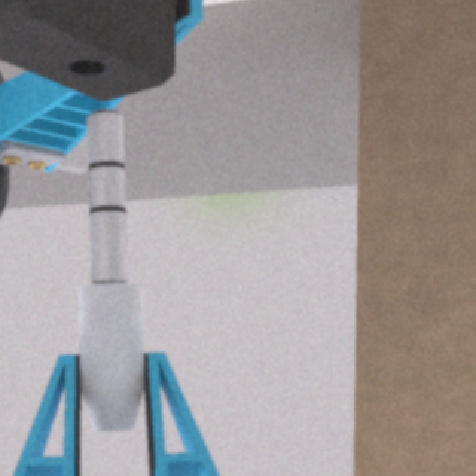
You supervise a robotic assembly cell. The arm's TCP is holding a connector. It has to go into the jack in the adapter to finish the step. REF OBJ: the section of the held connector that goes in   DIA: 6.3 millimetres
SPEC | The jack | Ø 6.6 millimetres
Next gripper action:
Tilt the connector's tail end 2° left, pivoting on its leading end. Shift the connector 3.2 mm left and 0.7 mm away from the camera. Then push it straight in.
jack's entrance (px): (87, 67)
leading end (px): (105, 113)
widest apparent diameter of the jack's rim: 38 px
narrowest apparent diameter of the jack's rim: 15 px
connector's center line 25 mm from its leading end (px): (109, 258)
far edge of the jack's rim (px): (87, 75)
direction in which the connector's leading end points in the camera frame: [-0.03, -1.00, -0.03]
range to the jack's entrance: 14.6 cm
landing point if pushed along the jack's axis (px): (105, 66)
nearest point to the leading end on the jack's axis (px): (86, 114)
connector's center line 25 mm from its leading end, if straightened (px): (103, 258)
